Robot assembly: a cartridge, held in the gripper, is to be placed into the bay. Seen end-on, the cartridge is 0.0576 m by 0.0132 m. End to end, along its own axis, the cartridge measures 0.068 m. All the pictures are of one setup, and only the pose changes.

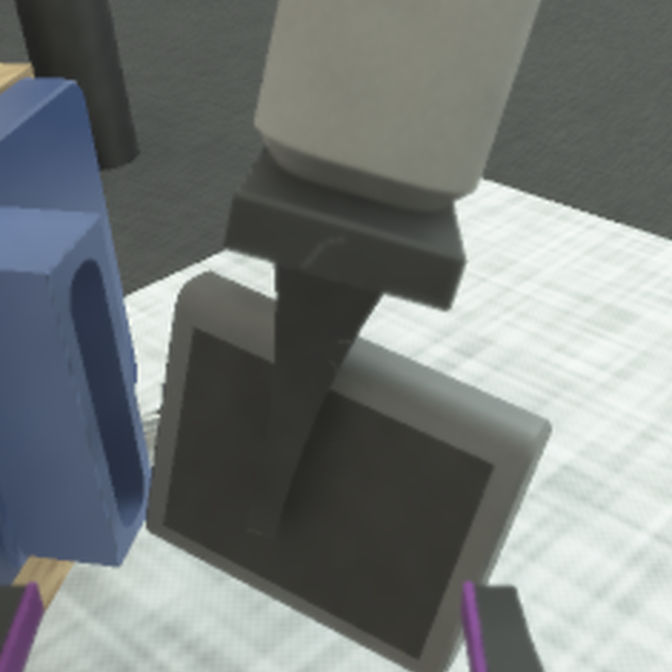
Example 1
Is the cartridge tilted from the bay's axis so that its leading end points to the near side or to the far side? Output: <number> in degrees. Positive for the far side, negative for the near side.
8

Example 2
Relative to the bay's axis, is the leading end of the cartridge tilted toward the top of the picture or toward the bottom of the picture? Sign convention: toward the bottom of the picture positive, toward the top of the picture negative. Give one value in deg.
-18

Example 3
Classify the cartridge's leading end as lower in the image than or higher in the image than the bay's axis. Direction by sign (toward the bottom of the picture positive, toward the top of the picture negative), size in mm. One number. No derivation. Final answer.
-0.3

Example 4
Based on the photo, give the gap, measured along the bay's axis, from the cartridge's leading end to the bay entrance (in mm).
11.8

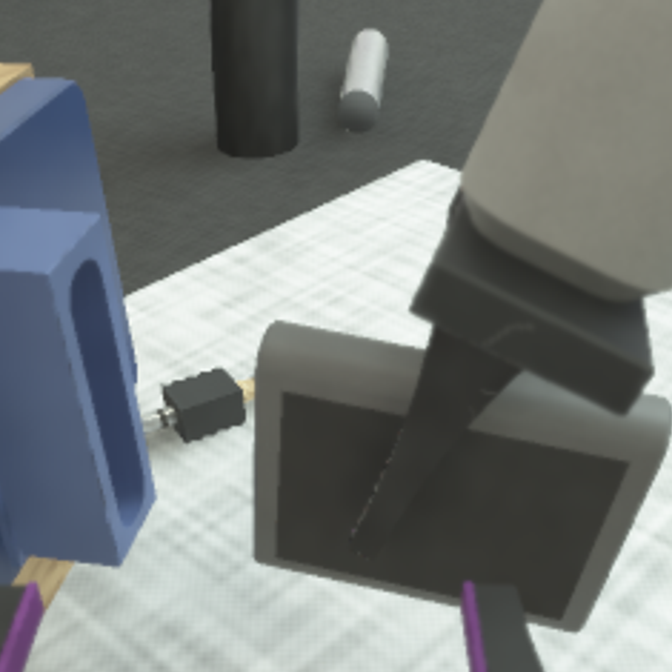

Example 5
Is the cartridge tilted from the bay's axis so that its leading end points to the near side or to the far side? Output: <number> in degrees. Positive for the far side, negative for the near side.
-4

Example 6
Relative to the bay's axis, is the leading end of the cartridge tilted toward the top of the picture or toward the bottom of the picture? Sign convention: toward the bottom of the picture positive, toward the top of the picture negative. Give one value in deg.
-6

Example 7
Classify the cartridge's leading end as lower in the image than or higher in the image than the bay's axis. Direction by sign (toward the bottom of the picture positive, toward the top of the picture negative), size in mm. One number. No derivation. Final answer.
6.0

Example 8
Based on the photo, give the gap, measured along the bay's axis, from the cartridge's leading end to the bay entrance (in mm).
30.5

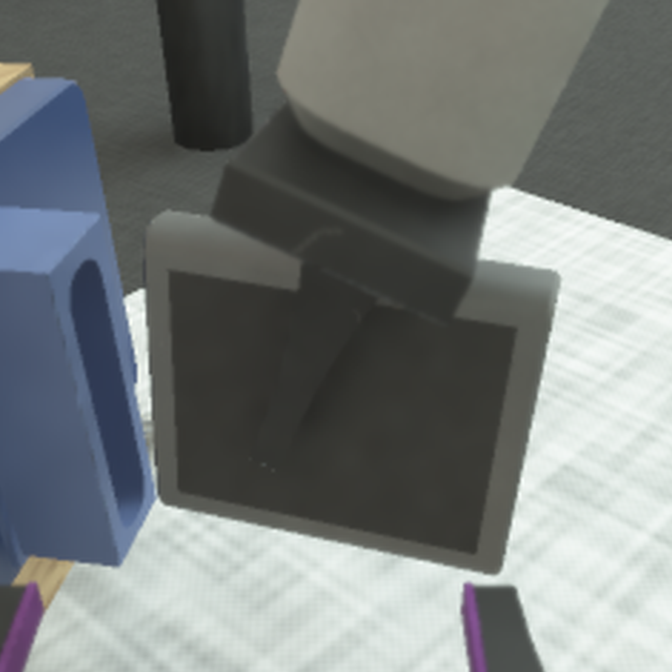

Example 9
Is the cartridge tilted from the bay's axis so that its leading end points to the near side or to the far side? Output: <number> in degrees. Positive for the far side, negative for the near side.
2

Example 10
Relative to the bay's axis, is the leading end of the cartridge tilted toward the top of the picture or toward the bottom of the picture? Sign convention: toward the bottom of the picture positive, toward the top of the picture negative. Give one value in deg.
-5

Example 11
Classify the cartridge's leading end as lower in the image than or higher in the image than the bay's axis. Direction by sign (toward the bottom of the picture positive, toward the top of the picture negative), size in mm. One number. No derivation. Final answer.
-7.7

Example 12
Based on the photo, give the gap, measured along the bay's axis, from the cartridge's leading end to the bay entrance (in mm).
11.7

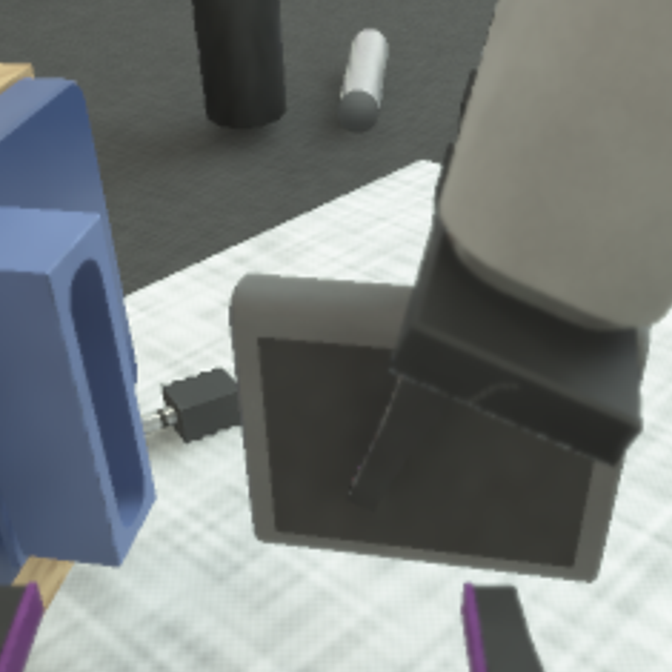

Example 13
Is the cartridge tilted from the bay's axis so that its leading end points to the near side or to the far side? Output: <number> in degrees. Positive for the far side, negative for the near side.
0

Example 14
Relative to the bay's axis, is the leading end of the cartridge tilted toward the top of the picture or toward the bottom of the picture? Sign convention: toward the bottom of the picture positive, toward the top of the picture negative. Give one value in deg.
0

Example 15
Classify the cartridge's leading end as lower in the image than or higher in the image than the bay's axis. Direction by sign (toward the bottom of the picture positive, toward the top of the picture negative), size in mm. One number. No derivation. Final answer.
0.0

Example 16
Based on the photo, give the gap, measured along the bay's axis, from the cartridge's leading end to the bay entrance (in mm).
27.7

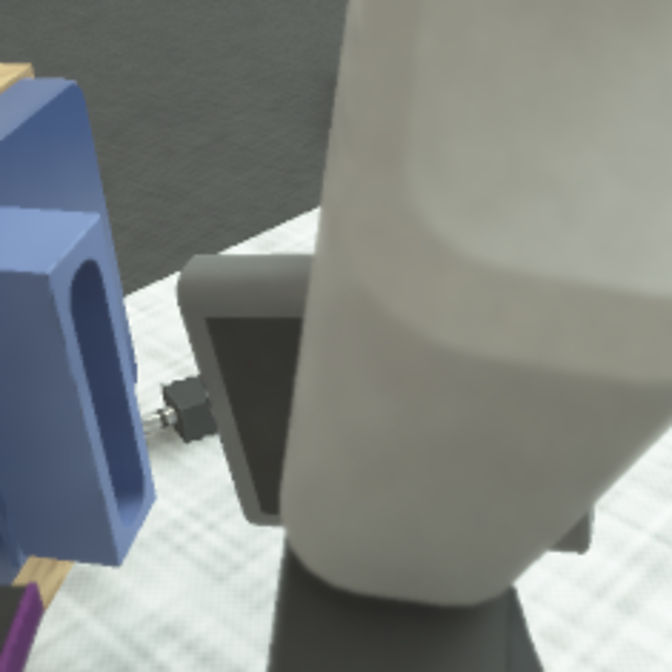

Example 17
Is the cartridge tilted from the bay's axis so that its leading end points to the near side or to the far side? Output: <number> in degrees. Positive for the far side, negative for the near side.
9

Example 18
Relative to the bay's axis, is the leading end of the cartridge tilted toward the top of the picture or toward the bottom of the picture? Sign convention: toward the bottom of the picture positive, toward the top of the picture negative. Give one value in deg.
3

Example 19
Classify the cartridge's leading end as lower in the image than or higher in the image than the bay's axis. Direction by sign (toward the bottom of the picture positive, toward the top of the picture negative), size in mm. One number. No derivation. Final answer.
-2.8

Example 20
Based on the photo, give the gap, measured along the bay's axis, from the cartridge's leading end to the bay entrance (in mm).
22.3

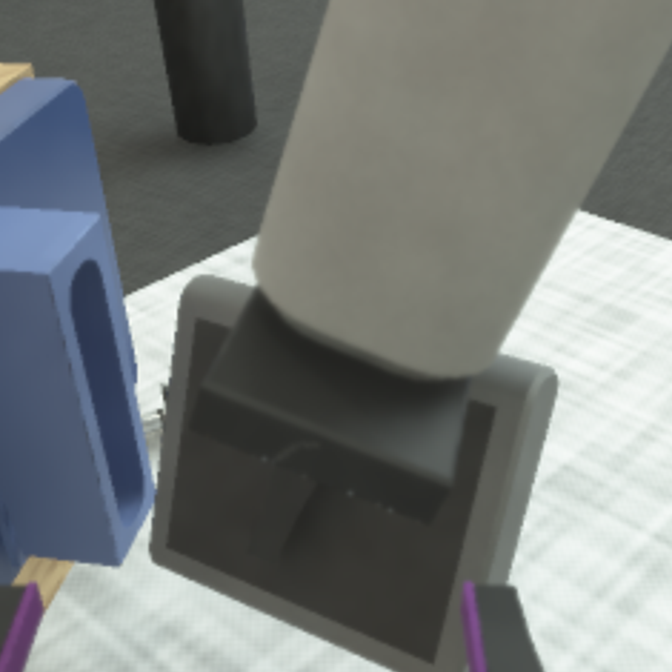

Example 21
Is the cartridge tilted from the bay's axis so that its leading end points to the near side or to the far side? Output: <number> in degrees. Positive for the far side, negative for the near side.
18

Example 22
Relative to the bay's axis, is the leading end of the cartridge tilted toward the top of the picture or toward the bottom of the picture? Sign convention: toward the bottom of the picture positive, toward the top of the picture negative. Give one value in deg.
-11

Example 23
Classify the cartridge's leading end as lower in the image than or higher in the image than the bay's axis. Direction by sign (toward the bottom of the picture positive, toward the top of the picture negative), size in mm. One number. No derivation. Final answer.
2.5

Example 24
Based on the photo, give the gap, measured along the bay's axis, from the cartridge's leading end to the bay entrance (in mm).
14.3

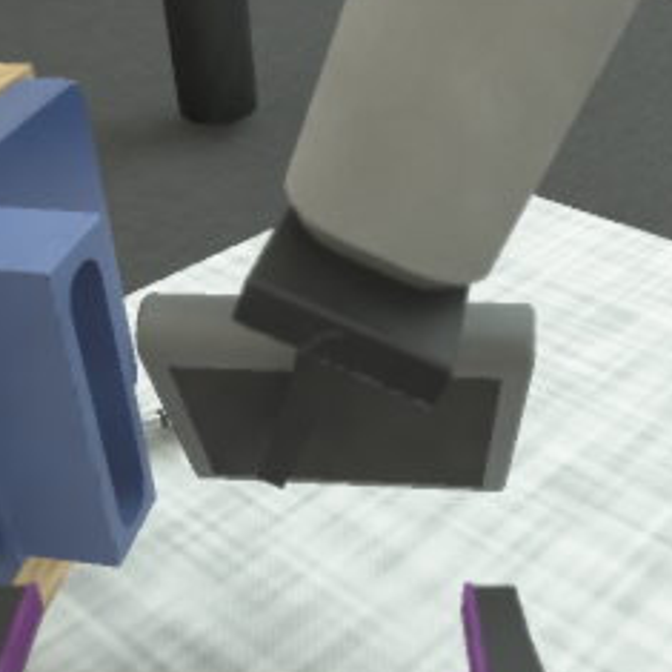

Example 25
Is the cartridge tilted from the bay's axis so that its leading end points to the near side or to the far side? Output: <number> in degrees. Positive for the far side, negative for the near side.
-5

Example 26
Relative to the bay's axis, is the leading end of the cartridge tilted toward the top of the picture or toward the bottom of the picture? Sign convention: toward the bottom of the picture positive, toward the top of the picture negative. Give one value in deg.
3

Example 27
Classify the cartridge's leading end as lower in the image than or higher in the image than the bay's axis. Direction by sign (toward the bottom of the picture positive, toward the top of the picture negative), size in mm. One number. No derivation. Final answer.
-2.8

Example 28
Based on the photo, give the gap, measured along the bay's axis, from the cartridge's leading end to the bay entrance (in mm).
9.6

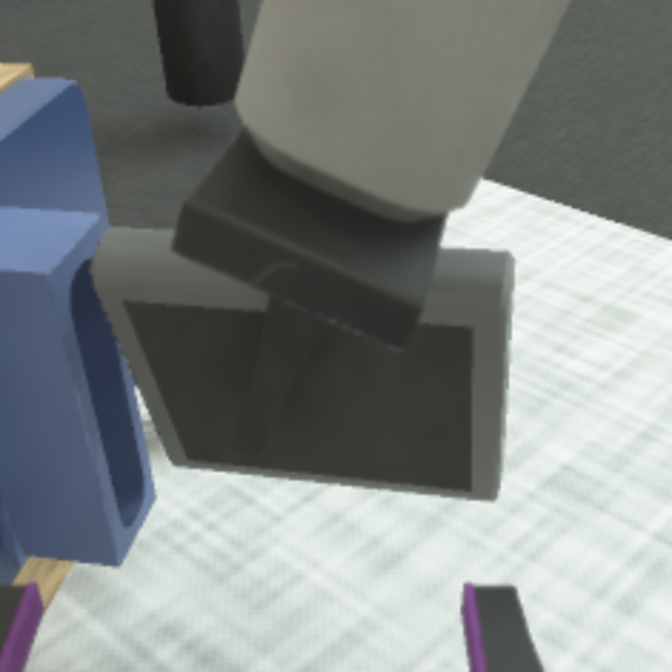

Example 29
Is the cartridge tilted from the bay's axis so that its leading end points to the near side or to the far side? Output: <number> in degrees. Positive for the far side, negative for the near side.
2

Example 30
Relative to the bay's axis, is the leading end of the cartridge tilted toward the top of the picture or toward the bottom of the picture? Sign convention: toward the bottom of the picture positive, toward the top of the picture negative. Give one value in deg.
0

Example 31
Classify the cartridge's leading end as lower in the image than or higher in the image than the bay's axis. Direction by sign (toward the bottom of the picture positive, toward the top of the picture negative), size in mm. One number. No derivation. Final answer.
-9.0

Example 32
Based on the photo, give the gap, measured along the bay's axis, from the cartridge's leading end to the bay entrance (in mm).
6.7
